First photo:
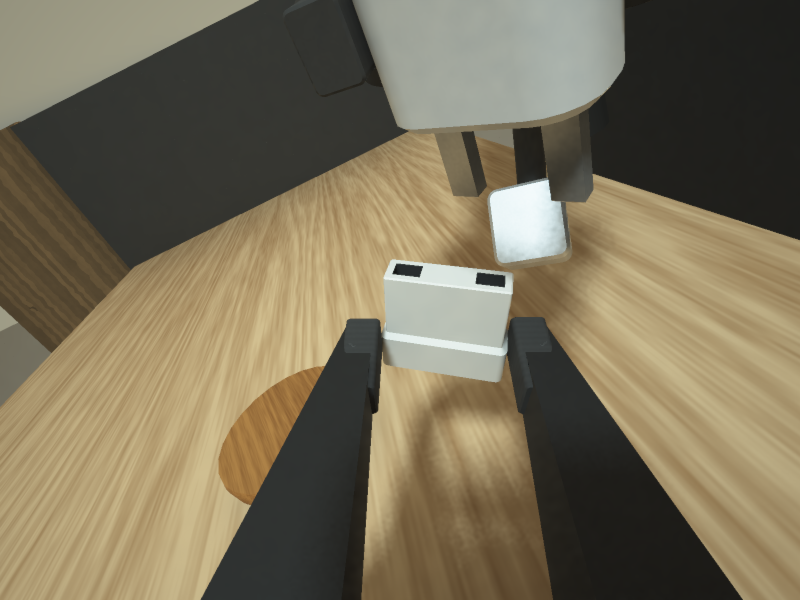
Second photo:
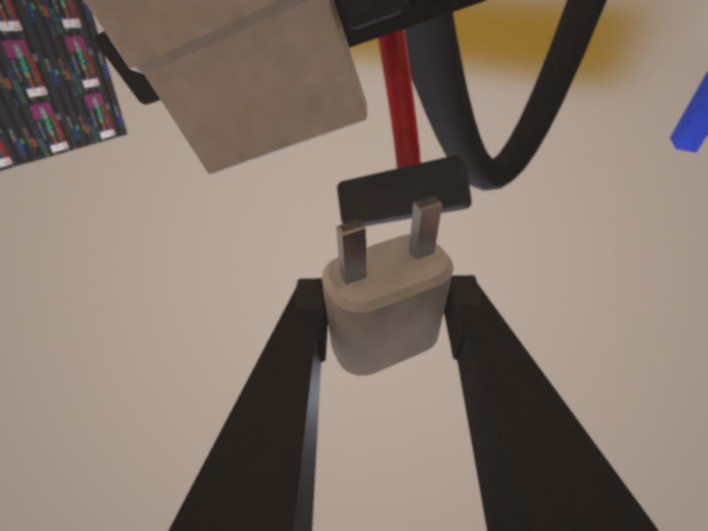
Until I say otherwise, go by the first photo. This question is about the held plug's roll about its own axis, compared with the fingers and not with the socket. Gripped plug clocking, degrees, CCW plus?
-24°
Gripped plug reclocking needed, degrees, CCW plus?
+24°
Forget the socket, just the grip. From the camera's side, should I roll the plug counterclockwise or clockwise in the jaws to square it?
counterclockwise
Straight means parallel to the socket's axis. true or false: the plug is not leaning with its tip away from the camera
false
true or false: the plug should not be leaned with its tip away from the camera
true
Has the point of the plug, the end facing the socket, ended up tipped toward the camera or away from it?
Away from it
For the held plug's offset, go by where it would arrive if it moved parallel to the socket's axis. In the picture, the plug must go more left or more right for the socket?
More left
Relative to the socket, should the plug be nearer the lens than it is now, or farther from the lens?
Farther
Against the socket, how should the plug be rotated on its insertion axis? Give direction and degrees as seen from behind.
Anticlockwise 24°
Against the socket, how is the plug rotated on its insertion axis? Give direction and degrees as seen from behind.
Clockwise 24°
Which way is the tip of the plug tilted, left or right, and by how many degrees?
Right, 18 degrees
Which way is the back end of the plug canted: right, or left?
It's canted left.
